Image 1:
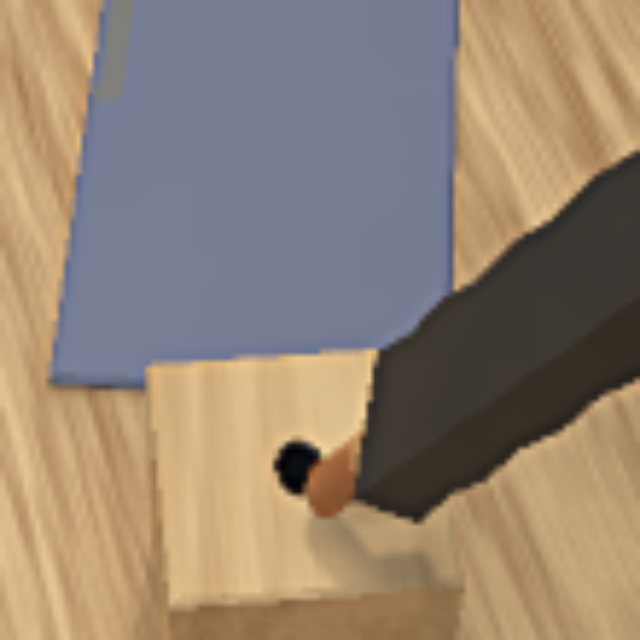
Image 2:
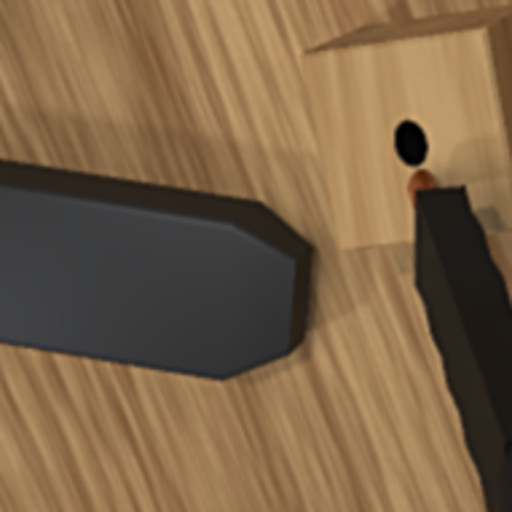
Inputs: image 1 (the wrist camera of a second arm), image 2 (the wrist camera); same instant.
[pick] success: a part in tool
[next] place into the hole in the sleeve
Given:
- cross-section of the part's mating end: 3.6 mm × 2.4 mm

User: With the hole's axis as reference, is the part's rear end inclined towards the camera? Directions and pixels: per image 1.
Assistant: yes
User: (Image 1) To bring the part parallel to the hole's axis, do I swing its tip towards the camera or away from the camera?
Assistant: towards
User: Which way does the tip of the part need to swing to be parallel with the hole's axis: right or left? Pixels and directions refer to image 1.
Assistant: right
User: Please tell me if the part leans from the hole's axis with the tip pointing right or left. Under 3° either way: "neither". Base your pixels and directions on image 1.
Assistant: left
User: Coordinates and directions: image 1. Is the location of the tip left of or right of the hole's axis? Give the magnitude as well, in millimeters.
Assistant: 1.5 mm right
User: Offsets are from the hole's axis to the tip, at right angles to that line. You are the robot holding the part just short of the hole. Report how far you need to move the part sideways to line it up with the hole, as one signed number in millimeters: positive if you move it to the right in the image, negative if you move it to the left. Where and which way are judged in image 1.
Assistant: -1.5 mm
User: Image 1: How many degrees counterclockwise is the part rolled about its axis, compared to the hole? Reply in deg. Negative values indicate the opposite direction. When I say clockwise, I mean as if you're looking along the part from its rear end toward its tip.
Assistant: -12
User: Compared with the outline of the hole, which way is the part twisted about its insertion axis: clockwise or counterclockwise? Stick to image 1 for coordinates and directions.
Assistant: It's twisted clockwise.
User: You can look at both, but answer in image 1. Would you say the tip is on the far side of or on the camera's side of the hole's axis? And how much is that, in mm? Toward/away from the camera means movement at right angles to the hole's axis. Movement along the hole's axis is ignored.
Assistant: 3.2 mm to the camera's side
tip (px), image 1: (325, 490)
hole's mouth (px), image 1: (300, 468)
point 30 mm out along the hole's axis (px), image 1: (325, 75)
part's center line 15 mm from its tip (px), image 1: (457, 394)
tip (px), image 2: (421, 186)
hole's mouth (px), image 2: (410, 143)
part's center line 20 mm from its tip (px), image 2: (467, 313)
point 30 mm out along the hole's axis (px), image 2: (280, 245)
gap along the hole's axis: 2.2 mm
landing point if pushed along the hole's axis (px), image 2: (428, 180)
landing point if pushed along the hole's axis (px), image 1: (323, 513)
